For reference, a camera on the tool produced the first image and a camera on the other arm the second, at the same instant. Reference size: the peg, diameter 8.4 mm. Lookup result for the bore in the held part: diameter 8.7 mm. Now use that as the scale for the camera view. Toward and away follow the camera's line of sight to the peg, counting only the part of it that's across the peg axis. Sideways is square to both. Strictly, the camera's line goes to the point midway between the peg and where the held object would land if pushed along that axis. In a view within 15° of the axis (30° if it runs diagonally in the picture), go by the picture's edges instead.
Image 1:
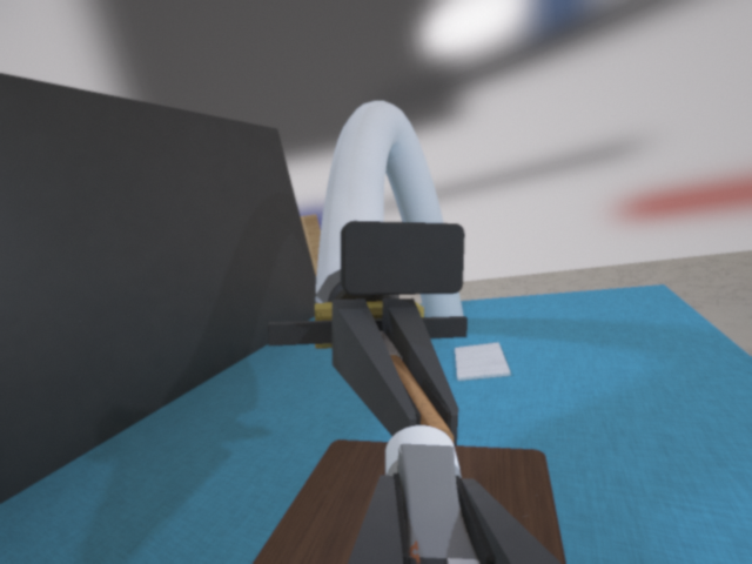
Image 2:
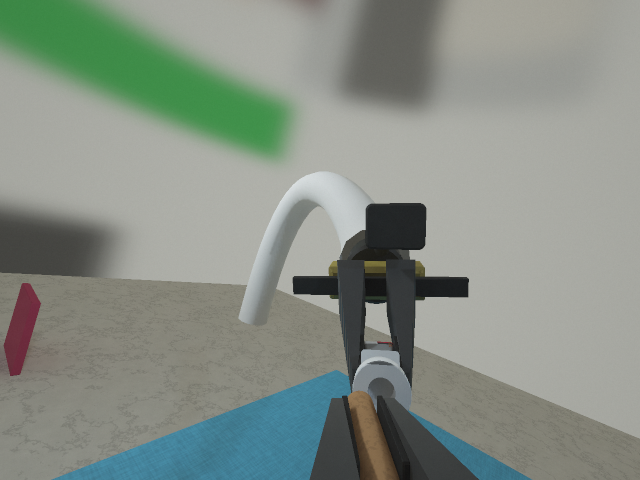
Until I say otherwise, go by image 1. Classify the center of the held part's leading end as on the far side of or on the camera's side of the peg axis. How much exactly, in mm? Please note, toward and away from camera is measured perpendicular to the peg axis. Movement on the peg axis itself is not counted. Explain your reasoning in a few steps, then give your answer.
Image 1: leading end at (419, 452), peg at (440, 442)
Image 2: leading end at (381, 392), peg at (359, 404)
Let g be the gap along the axis, d the offset away from image 1's camera, and s the offset to the right in image 1
s ≈ -6.5 mm
In image 1 it looks -0.7 mm out along the axis: 0.63 g + 0.77 d + 0.04 s = -0.7
In image 2 it looks 1.7 mm out along the axis: 0.51 g - 0.64 d + 0.58 s = 1.7
Solving: g = 4.9 mm, d = -4.6 mm
Answer: Camera's side, 4.6 mm

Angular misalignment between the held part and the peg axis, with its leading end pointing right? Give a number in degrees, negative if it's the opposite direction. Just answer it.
16

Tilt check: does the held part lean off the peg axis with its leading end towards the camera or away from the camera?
Towards

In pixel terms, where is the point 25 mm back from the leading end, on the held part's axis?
(432, 555)

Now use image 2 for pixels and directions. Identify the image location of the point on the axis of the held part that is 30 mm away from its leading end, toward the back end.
(379, 371)

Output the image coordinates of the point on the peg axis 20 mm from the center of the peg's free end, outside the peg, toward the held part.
(351, 373)

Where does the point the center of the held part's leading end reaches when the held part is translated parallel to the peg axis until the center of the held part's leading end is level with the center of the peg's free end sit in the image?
(385, 401)

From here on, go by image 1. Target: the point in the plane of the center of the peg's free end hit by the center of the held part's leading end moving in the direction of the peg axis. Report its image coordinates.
(414, 441)
